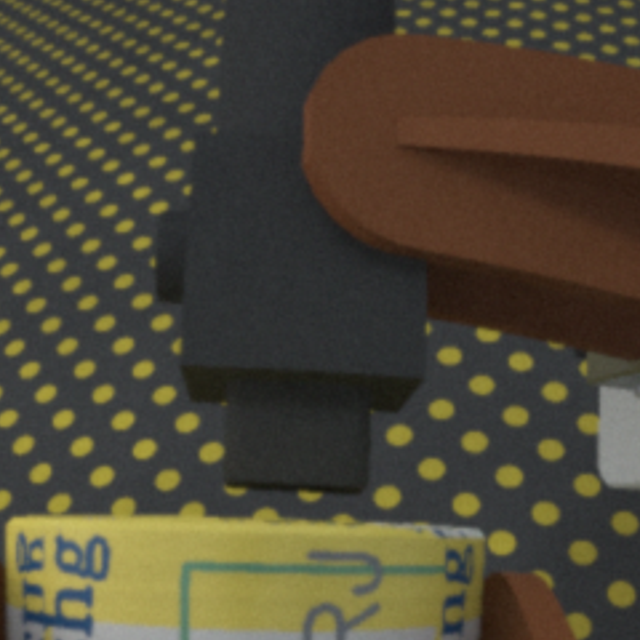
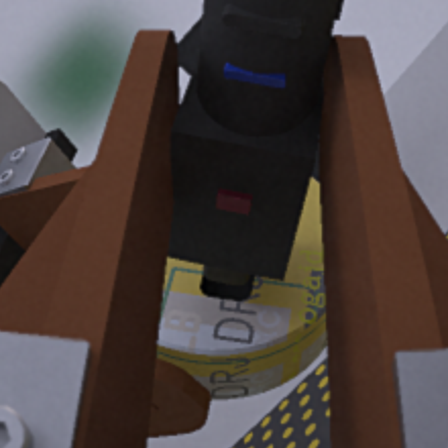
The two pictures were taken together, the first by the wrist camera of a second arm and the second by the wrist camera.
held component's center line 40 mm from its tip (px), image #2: (263, 51)
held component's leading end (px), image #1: (294, 488)
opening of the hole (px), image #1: (293, 521)
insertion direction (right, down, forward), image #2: [-0.02, 0.77, 0.63]
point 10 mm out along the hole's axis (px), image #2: (232, 222)
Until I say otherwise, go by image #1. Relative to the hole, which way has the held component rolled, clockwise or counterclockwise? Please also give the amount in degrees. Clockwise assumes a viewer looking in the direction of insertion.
0°
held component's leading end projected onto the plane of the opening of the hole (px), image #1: (293, 521)
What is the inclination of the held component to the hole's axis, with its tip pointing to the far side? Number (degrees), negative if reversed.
-5
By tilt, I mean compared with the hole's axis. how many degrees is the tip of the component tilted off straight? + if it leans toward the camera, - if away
+5°
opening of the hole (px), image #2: (231, 261)
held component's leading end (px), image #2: (231, 249)
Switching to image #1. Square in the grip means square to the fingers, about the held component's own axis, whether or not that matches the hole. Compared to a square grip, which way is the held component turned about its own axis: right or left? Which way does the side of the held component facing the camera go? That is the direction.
left
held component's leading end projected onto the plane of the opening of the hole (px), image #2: (231, 261)
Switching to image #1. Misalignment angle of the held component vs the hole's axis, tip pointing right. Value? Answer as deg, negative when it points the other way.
-1
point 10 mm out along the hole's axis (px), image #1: (296, 422)
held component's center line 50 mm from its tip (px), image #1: (309, 59)
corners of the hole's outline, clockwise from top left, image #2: (215, 223), (263, 229), (250, 303), (197, 295)
